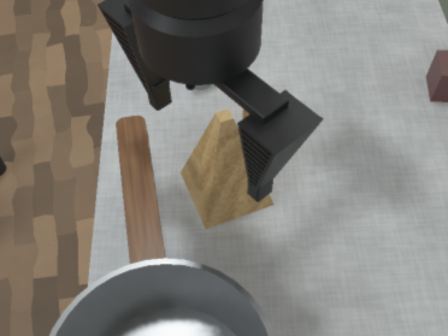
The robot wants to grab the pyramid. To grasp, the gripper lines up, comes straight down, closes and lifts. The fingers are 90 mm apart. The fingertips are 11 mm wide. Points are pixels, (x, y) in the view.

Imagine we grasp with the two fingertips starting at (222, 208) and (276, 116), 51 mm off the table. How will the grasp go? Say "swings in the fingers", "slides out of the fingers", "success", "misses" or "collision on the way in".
slides out of the fingers
